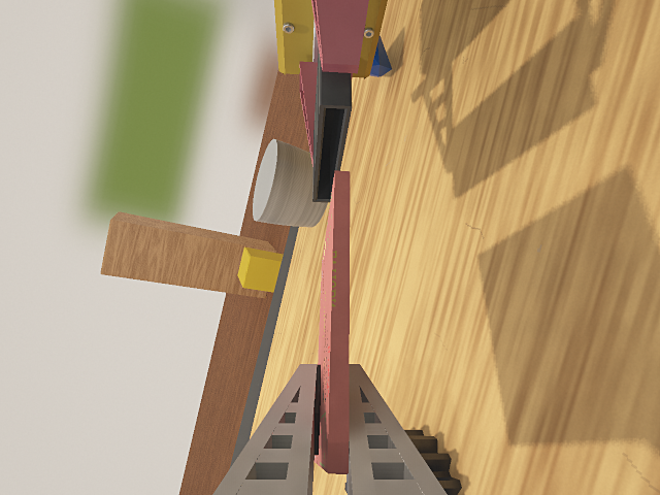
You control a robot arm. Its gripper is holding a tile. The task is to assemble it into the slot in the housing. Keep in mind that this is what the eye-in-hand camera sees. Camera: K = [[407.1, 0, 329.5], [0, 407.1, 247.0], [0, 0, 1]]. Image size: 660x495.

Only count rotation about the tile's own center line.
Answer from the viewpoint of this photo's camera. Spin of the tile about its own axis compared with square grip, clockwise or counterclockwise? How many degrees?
4° clockwise

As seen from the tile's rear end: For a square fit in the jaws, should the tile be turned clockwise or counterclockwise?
Counterclockwise
